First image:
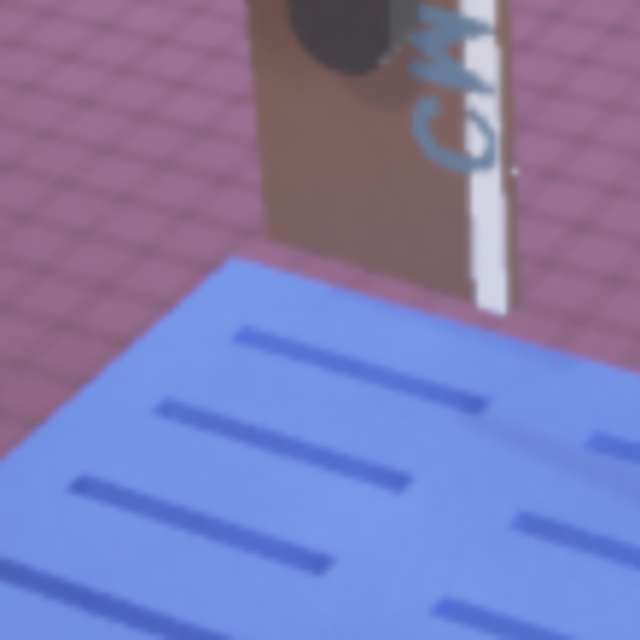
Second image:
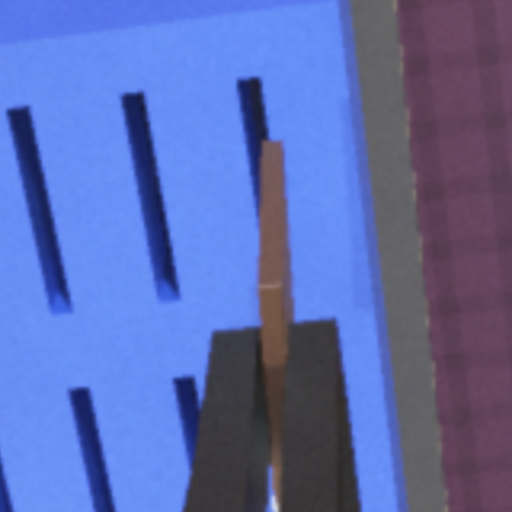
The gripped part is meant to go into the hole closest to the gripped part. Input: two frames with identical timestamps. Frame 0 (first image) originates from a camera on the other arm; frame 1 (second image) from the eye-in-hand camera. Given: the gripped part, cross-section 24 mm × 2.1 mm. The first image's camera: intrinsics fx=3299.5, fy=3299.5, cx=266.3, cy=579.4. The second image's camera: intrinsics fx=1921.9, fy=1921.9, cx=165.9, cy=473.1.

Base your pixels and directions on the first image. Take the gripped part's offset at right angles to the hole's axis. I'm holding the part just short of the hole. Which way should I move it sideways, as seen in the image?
Left.
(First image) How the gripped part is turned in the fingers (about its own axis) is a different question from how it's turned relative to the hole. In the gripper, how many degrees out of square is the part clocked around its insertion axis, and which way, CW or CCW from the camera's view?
3.9° CW
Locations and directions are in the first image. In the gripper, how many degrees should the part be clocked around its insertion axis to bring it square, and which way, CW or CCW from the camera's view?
3.9° CCW
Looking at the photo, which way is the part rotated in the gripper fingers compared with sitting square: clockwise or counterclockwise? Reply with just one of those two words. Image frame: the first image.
clockwise
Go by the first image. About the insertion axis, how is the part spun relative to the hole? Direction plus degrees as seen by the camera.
CW 3.9°
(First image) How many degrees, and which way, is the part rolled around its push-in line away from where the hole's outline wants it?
3.9° clockwise.
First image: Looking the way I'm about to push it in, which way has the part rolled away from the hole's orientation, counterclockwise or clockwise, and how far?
Clockwise, 3.9°.
